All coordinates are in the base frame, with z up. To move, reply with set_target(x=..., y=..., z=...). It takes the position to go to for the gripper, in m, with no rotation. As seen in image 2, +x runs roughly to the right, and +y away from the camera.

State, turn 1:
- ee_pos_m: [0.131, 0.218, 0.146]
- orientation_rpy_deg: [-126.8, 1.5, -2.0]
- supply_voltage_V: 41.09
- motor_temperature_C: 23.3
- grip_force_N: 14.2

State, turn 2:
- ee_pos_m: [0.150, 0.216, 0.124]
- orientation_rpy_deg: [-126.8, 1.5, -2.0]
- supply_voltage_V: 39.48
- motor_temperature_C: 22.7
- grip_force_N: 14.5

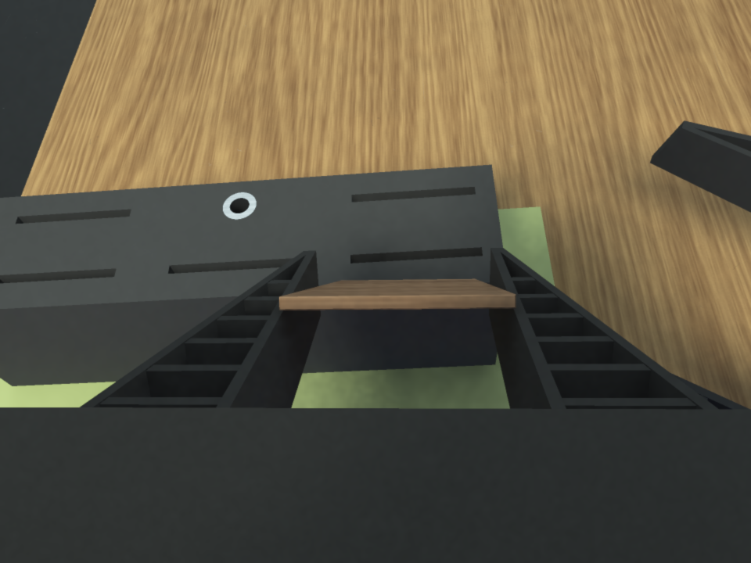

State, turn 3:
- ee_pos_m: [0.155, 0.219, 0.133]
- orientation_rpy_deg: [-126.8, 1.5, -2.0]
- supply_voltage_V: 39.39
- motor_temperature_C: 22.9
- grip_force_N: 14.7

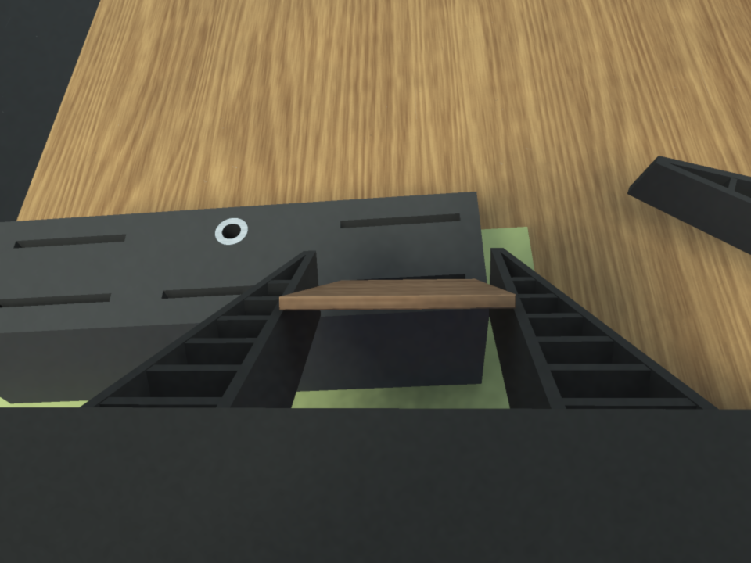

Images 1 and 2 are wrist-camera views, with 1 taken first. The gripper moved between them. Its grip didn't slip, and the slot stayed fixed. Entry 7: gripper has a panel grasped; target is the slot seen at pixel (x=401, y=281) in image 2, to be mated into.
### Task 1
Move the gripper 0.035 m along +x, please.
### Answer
set_target(x=0.190, y=0.219, z=0.133)
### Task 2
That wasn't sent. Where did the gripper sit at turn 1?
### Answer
[0.131, 0.218, 0.146]
